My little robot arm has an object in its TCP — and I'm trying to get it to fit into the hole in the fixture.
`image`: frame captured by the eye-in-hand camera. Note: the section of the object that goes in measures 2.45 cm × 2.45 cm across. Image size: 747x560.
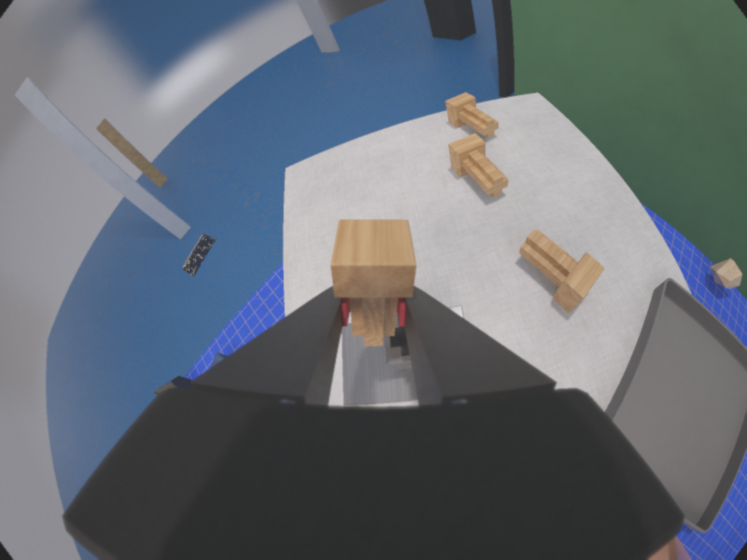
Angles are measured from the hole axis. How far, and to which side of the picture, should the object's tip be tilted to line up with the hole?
16° to the right
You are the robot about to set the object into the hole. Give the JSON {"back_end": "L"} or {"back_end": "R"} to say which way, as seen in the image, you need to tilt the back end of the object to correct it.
{"back_end": "L"}
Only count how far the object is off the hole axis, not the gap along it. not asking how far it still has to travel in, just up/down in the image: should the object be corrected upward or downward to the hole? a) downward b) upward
b
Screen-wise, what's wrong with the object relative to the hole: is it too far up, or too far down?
It's too far down on the screen.
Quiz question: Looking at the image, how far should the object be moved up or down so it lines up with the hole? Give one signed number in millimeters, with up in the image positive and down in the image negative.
+2.1 mm
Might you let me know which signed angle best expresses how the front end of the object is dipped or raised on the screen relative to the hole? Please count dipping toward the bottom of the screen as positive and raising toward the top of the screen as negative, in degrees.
+21°
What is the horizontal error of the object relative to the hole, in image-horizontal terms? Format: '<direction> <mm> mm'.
left 16.8 mm
